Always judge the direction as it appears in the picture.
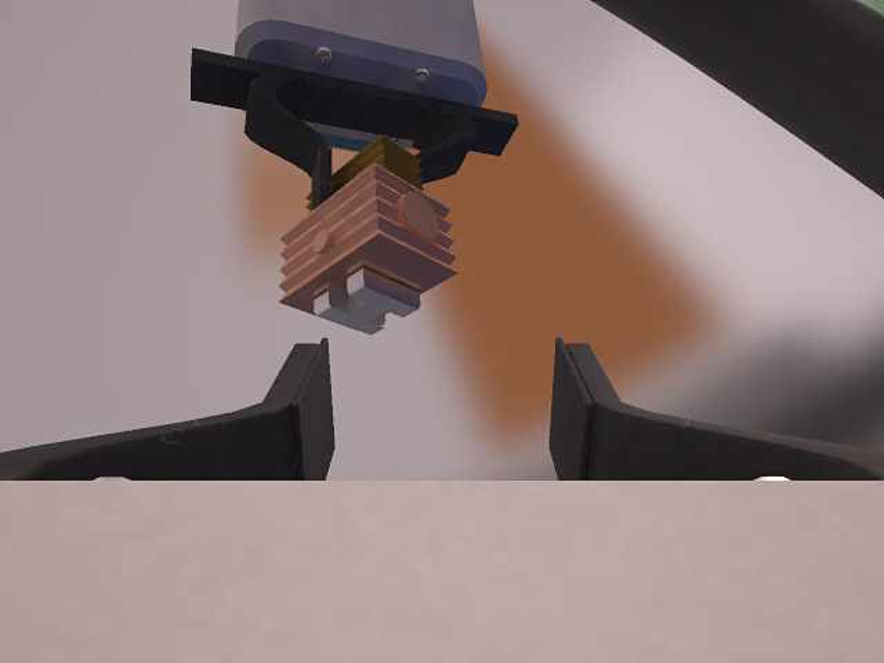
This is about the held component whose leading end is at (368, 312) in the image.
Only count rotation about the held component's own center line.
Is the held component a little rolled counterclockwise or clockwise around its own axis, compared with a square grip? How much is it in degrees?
Clockwise, 27°
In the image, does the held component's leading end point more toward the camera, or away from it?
Toward
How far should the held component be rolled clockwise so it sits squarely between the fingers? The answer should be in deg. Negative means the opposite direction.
-27
